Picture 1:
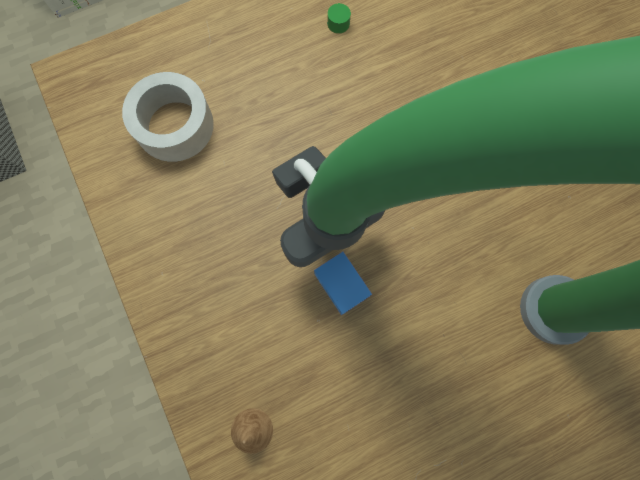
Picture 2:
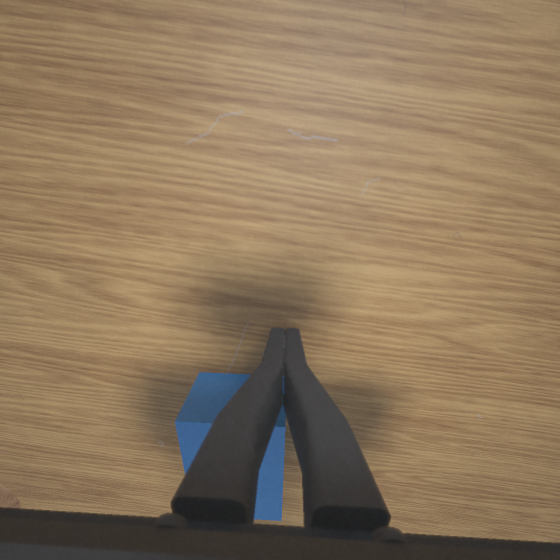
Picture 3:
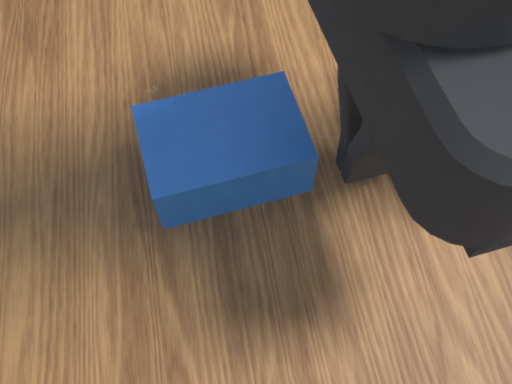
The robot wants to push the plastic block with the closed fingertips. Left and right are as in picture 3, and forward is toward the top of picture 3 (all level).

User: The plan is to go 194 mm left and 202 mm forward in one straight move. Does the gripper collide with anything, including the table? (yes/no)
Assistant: yes
